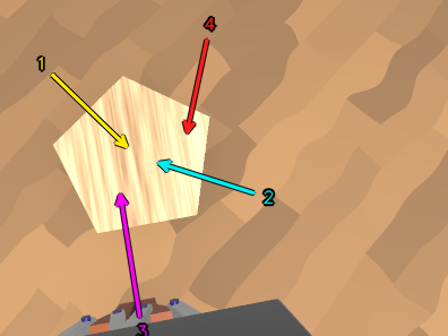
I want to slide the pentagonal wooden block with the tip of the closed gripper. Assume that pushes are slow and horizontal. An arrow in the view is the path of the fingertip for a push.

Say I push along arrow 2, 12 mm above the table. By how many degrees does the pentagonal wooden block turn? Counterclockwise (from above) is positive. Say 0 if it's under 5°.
0
